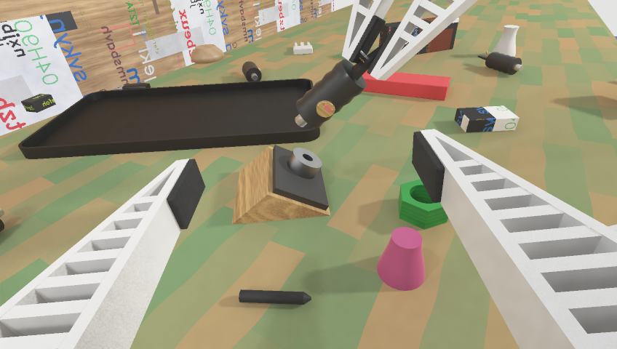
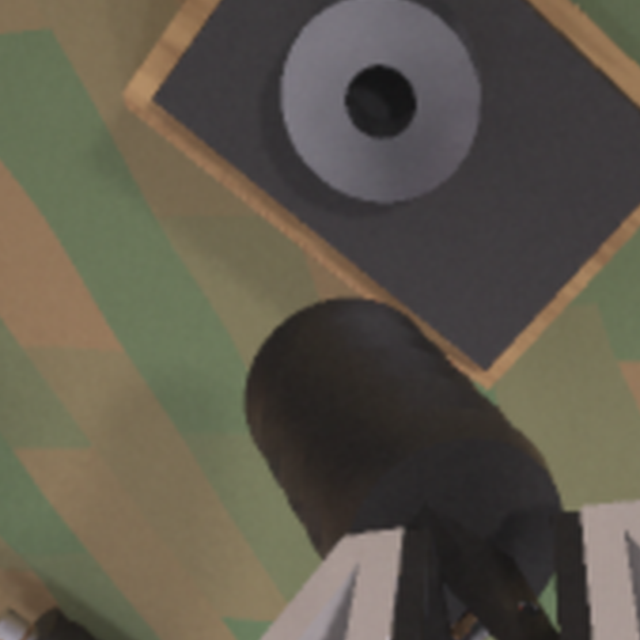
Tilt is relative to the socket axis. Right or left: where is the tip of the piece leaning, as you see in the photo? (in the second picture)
left

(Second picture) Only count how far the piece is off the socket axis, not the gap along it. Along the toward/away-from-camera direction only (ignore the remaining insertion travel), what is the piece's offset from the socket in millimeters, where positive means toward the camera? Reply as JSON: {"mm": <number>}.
{"mm": -20}

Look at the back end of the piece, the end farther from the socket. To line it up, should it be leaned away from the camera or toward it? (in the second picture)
Away

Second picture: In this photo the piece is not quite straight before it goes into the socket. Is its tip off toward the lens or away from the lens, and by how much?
Away from the lens, 9°

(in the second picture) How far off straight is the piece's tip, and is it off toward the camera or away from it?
9°, away from the camera
